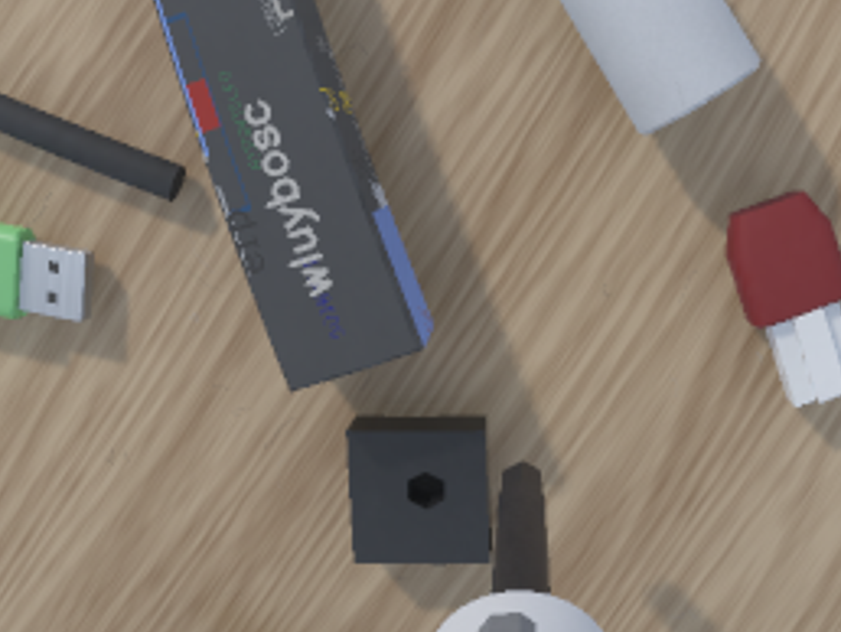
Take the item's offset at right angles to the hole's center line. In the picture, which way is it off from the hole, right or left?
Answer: right

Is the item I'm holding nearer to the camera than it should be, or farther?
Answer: It's nearer than it should be.

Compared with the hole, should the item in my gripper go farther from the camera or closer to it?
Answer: It should go farther from the camera.

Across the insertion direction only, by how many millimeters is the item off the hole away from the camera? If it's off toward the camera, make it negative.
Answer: -8.6 mm
